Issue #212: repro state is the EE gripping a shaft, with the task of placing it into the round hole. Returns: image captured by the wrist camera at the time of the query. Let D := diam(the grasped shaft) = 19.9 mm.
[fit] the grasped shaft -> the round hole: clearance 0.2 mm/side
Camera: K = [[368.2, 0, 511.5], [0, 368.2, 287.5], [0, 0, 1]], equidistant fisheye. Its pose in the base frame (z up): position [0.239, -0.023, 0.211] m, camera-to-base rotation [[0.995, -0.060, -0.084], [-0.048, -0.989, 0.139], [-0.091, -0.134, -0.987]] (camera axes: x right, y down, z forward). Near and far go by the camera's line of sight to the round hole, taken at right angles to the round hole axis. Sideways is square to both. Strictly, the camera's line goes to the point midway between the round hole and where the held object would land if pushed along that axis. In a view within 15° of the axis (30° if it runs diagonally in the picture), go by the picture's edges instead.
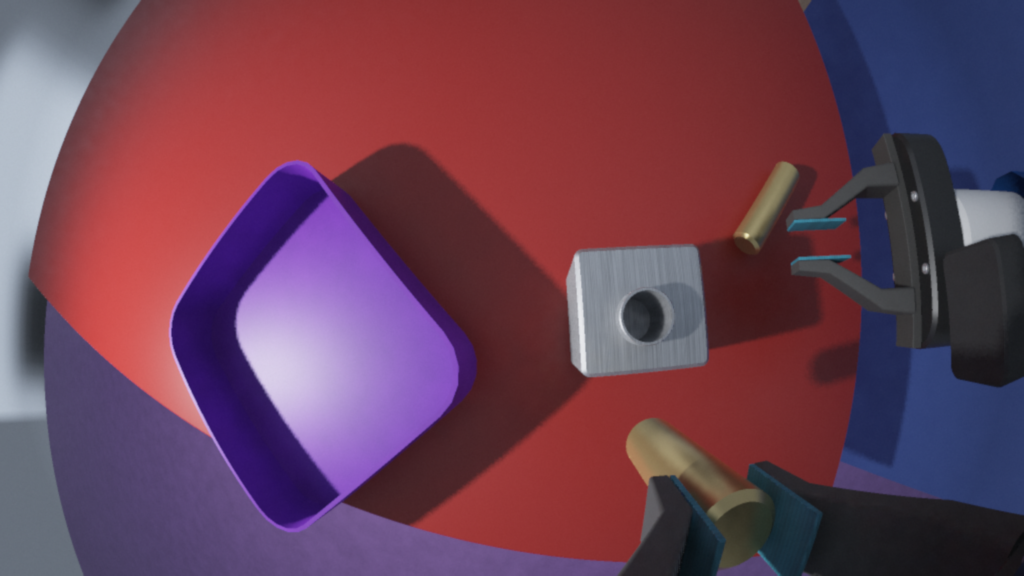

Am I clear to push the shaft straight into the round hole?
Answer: No. Shift the shaft 44.5 mm toward the top of the picture and 18.8 mm toward the viewer. Then slide it straight in.
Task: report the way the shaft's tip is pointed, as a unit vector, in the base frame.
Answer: [0.01, 0.01, -1.00]
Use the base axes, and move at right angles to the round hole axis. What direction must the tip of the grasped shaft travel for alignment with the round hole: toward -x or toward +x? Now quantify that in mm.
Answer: 2.1 mm +x
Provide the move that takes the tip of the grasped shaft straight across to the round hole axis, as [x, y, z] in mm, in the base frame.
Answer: [2.1, 48.2, 0.0]
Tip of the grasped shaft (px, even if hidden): [650, 441]
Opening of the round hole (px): [648, 316]
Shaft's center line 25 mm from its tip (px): [670, 462]
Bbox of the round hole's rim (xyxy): [623, 290, 672, 342]
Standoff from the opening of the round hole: 4.4 mm
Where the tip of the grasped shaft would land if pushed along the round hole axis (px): [647, 438]
